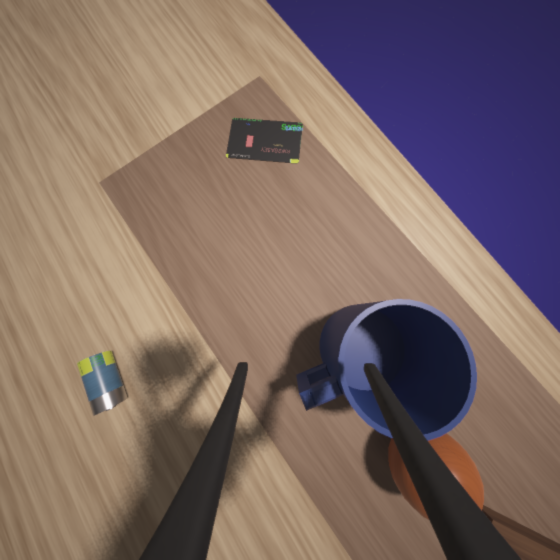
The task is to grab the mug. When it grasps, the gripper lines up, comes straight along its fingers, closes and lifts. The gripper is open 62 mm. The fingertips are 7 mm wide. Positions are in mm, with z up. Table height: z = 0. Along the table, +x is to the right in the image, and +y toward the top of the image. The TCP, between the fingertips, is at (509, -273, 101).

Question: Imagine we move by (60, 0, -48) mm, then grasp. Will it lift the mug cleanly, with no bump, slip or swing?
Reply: No
